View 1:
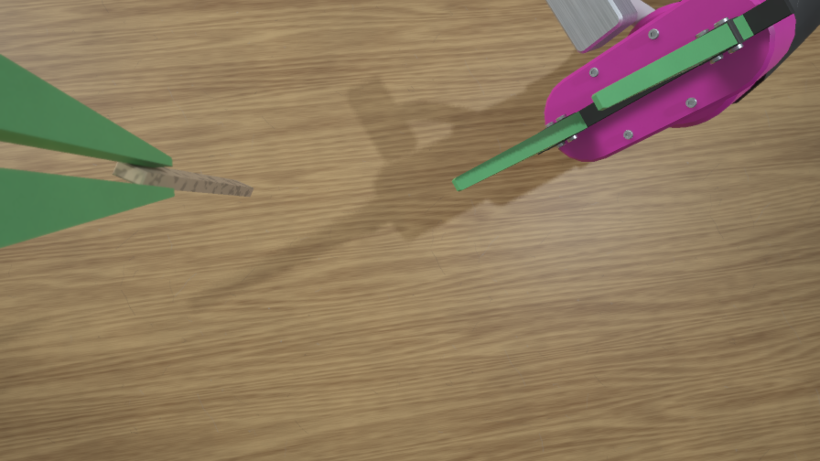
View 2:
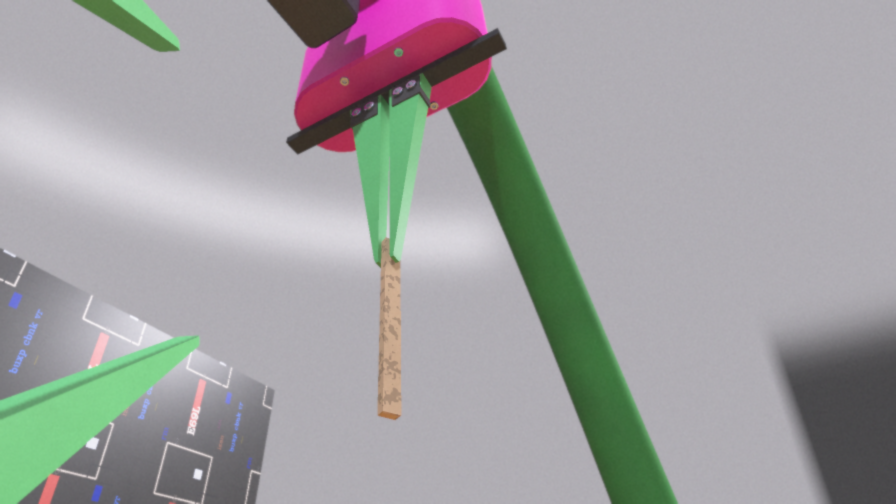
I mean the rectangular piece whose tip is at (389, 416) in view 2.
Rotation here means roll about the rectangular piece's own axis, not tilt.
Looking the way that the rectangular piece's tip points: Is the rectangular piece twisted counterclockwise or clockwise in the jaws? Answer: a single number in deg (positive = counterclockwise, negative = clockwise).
-27
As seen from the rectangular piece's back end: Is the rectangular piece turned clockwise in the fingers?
Yes
